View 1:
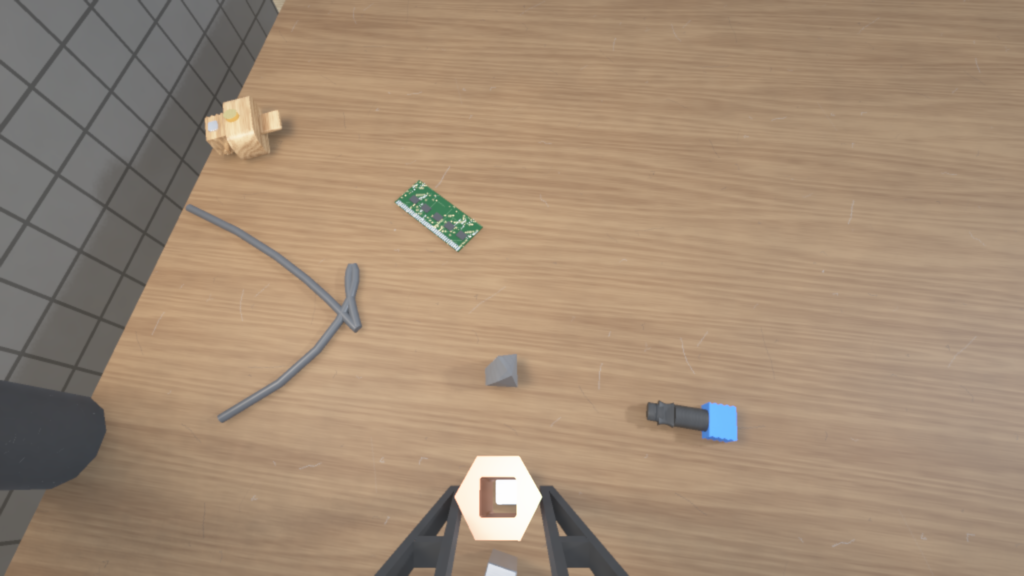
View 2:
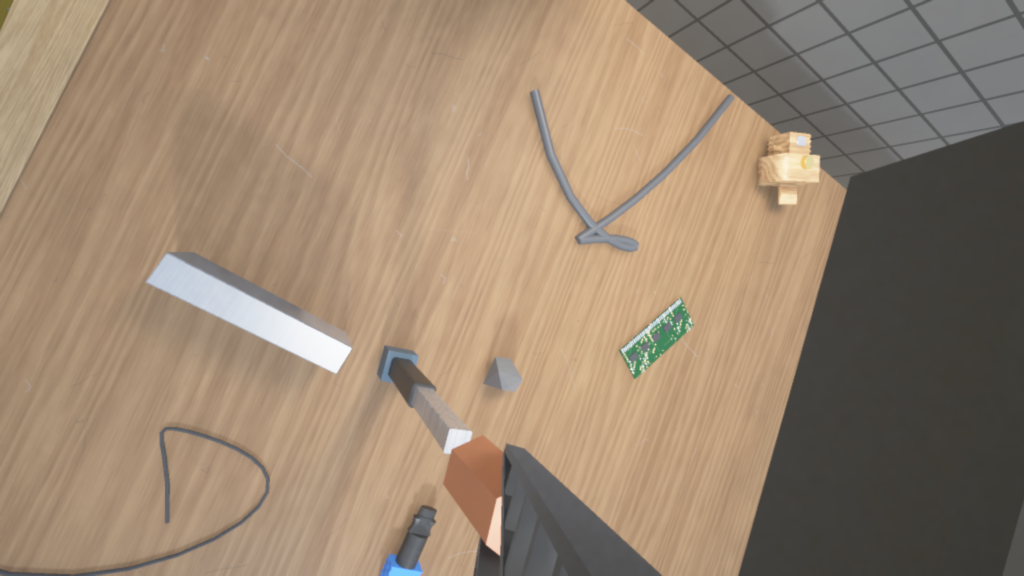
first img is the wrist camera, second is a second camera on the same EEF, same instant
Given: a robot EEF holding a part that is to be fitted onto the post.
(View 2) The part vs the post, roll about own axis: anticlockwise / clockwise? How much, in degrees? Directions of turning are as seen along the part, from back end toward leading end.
Clockwise, 0.4 degrees
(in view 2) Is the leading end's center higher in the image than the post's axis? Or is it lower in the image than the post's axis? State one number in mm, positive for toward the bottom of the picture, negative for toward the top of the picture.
-0.4
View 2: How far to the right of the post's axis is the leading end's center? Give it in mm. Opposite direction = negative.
-1.6
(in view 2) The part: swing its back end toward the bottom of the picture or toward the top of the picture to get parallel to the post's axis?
Down
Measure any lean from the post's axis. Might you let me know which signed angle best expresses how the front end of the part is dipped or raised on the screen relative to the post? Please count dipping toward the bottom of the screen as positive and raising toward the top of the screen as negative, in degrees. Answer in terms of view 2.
+2.3°
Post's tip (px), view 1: (508, 489)
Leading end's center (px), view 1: (507, 496)
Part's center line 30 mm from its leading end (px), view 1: (499, 496)
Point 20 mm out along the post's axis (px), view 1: (507, 490)
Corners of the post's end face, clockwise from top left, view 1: (496, 476), (520, 476), (521, 503), (496, 503)
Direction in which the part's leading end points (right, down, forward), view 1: [0.08, 0.42, 0.90]
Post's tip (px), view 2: (458, 442)
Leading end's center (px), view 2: (474, 468)
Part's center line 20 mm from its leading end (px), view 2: (499, 495)
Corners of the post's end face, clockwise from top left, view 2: (449, 428), (472, 431), (466, 455), (443, 453)
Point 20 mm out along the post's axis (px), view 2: (475, 464)
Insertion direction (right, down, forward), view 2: [-0.40, -0.07, 0.92]
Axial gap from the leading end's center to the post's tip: 23.0 mm
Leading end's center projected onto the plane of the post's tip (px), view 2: (453, 441)
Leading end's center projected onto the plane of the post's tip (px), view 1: (508, 494)
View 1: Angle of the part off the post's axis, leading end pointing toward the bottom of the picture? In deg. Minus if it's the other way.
1.2
